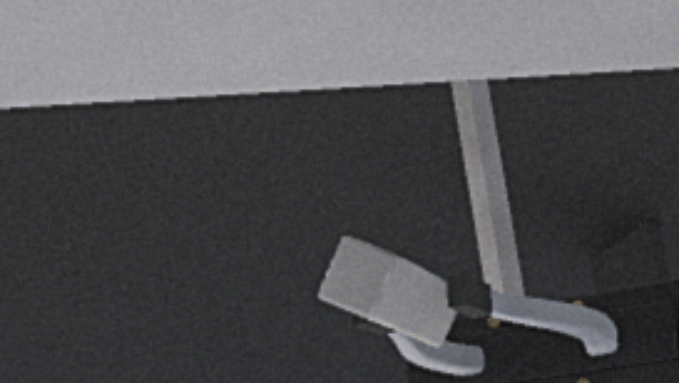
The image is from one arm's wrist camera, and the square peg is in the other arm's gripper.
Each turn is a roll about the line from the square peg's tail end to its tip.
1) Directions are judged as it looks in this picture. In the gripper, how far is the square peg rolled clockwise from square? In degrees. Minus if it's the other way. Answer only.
30
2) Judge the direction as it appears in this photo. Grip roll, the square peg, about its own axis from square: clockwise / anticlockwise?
Clockwise
